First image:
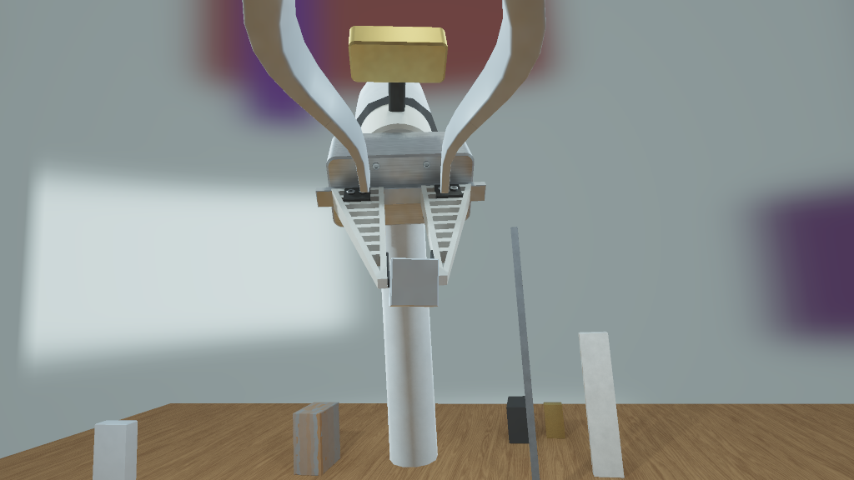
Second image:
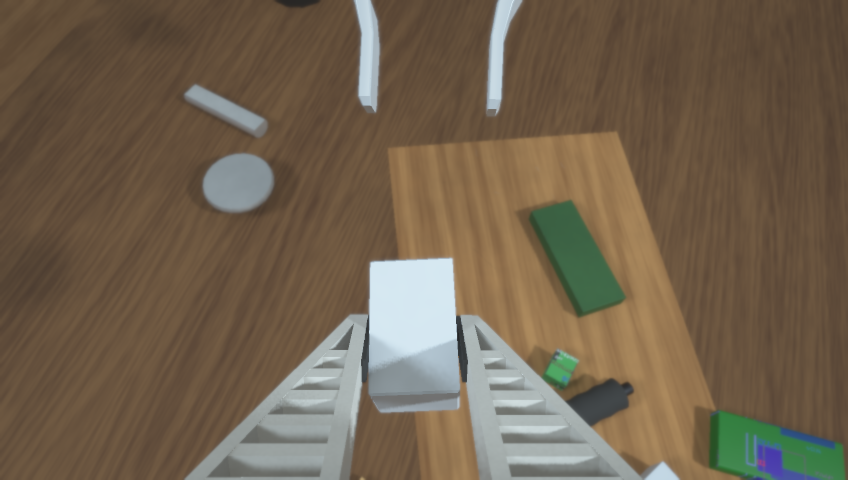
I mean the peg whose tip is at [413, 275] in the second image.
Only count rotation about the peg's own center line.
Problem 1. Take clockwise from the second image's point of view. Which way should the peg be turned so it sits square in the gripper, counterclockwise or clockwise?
Clockwise
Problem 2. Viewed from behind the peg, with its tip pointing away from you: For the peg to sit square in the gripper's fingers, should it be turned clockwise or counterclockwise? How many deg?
Clockwise, 4 degrees
